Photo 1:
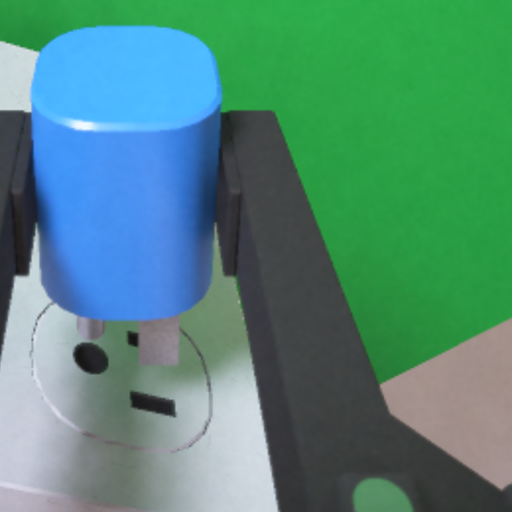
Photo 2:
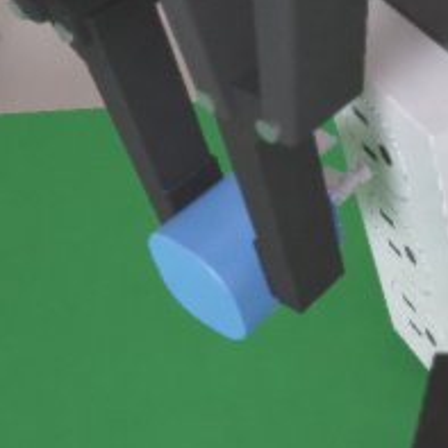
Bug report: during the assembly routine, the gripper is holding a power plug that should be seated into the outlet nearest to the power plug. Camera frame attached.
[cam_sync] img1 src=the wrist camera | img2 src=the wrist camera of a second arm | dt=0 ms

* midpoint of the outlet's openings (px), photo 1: (122, 365)
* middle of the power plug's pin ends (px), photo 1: (126, 330)
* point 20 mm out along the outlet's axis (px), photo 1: (162, 278)
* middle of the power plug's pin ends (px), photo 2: (347, 160)
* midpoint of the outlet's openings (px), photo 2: (374, 144)
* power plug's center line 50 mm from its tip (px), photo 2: (196, 288)
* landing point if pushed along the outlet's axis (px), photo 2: (378, 145)
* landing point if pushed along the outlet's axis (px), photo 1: (108, 368)
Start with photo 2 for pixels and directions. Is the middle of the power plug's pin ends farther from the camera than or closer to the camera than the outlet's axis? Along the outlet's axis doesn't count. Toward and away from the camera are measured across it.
closer
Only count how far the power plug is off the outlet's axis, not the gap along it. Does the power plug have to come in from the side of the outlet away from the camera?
No
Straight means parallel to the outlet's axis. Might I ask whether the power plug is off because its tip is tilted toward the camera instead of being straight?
No
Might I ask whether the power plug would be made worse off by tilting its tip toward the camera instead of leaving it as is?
No
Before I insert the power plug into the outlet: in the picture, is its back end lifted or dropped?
Dropped
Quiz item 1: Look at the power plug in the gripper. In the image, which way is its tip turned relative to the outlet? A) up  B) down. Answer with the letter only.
A
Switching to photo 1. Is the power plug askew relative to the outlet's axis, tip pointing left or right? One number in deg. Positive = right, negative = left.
18
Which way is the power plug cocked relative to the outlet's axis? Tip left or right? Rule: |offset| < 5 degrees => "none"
right
